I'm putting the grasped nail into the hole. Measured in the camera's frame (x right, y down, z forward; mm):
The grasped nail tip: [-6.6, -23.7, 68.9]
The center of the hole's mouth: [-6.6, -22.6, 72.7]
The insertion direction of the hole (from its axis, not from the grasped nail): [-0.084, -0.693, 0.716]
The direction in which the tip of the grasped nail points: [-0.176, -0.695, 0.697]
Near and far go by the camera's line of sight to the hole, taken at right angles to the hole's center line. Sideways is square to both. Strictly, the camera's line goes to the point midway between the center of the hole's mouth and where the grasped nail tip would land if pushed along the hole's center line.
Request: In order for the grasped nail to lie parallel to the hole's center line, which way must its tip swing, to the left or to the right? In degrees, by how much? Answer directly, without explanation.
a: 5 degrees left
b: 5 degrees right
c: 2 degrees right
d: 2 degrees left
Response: b

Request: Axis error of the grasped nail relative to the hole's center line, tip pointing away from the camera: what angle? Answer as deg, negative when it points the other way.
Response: -1

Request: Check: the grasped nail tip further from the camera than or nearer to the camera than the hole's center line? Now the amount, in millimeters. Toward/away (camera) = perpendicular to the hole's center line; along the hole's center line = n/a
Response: 3 mm nearer
